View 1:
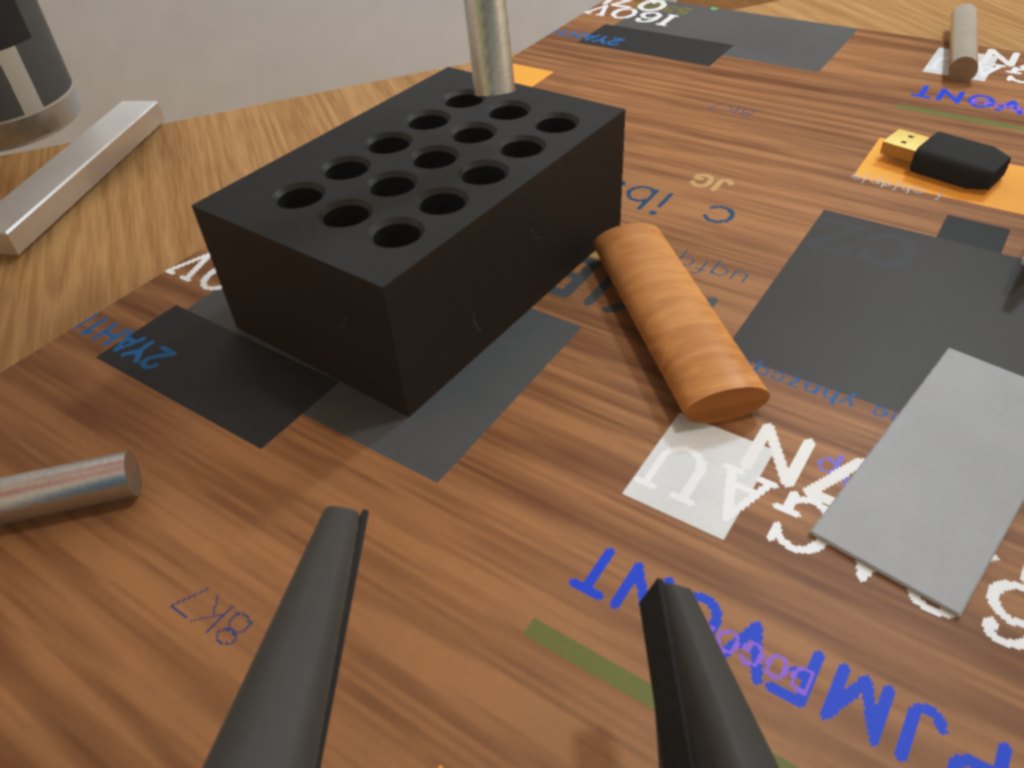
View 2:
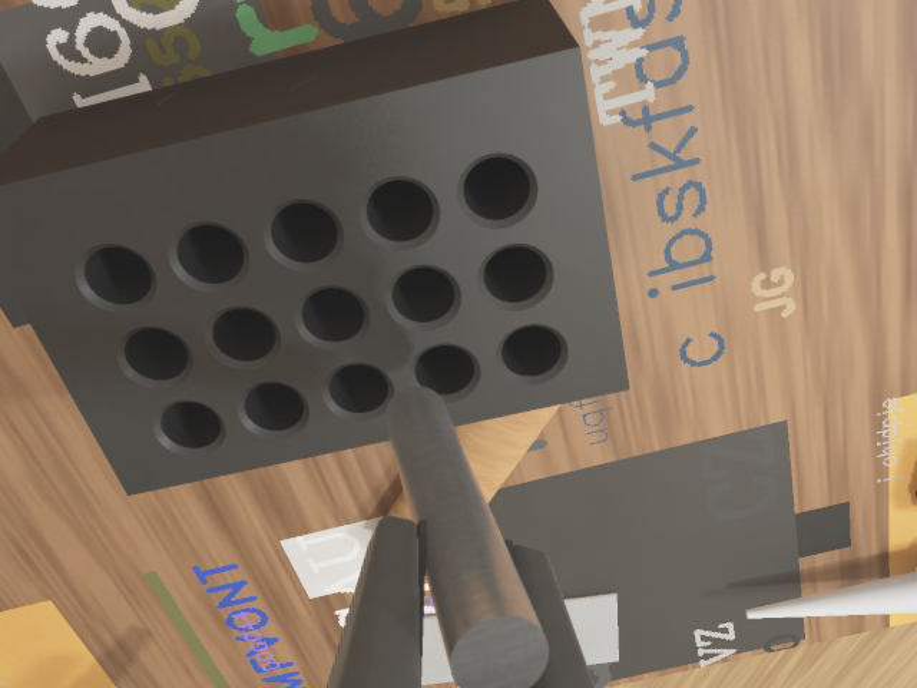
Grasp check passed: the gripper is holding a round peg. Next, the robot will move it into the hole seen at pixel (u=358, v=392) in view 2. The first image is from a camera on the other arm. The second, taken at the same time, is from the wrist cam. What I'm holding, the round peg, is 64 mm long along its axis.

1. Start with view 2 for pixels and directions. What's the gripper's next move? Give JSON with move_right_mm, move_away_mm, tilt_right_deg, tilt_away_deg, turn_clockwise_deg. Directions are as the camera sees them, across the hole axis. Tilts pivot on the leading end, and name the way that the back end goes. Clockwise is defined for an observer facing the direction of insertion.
{"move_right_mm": -10.1, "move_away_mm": 6.8, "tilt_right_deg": -6, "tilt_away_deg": 14, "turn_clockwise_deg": 0}

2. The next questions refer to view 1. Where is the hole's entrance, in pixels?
(483, 172)

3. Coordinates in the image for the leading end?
(495, 92)

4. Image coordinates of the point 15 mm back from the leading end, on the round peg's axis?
(487, 27)

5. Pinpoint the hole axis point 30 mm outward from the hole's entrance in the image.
(472, 52)

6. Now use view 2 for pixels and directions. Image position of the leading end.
(415, 414)

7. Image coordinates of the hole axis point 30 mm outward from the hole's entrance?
(351, 503)

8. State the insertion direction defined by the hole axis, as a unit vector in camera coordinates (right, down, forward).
[-0.06, -0.53, 0.84]

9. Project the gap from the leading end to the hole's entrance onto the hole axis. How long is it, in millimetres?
15.6 mm

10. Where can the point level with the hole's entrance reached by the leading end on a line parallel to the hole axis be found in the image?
(414, 363)

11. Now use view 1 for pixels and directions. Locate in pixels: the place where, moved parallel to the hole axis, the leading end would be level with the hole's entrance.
(499, 150)
